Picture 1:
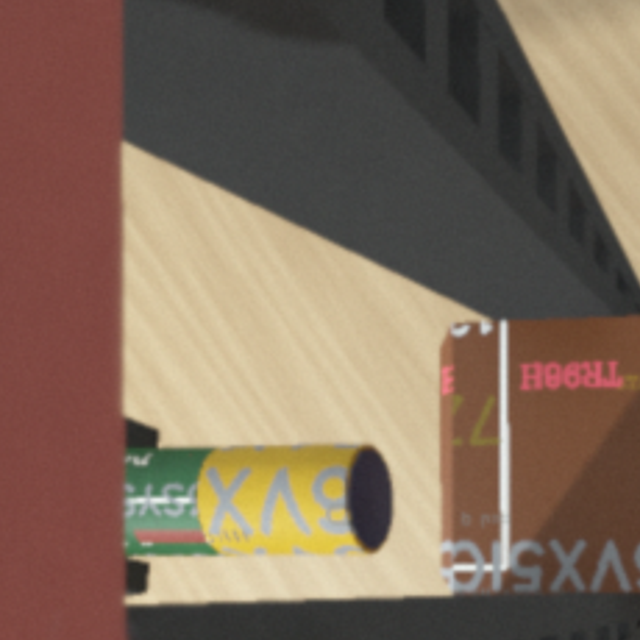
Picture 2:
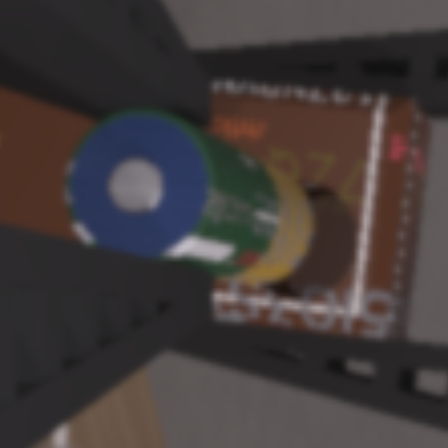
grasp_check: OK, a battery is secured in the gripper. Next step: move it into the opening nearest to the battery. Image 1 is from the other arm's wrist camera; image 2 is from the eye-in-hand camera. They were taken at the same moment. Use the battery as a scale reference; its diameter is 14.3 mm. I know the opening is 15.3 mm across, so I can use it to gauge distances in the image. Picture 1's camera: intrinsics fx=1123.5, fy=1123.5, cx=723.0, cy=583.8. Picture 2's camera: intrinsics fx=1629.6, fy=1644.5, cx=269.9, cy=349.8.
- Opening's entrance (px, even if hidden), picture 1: (470, 501)
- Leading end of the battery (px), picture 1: (373, 499)
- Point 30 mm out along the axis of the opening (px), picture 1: (243, 504)
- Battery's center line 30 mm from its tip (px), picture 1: (155, 502)
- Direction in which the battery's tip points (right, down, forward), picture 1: [0.99, 0.00, -0.12]
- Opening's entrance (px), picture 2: (298, 240)
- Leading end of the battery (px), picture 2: (255, 224)
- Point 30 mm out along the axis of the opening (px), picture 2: (248, 223)
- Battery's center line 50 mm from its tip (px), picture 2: (138, 186)
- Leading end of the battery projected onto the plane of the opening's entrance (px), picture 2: (278, 232)
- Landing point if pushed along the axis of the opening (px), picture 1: (477, 497)
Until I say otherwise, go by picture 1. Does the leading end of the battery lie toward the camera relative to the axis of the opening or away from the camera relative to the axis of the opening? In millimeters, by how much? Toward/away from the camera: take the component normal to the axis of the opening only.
Away, 3 mm
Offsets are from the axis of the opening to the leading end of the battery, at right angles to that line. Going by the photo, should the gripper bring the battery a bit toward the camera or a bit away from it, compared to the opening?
A bit toward the camera, 3 mm.
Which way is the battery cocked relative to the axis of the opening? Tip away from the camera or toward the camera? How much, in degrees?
0°
